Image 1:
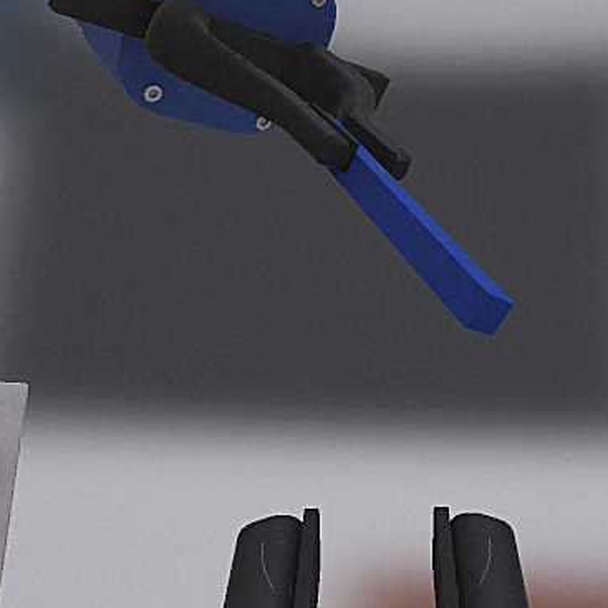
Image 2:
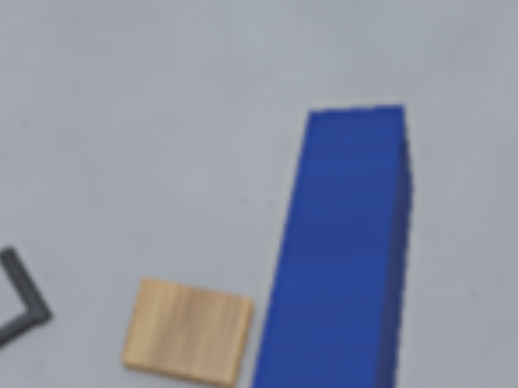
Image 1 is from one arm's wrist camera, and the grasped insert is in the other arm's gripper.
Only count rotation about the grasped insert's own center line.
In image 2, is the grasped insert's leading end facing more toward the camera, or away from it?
away
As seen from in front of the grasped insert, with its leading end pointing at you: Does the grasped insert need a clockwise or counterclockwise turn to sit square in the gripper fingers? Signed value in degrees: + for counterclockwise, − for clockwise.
7
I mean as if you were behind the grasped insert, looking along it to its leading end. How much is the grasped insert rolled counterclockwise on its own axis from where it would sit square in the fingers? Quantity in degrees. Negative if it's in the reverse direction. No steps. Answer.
7
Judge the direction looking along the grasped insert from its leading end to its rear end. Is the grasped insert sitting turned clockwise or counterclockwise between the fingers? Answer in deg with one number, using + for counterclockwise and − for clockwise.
-7
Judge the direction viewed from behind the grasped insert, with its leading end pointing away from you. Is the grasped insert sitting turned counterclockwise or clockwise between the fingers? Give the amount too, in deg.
counterclockwise, 7°
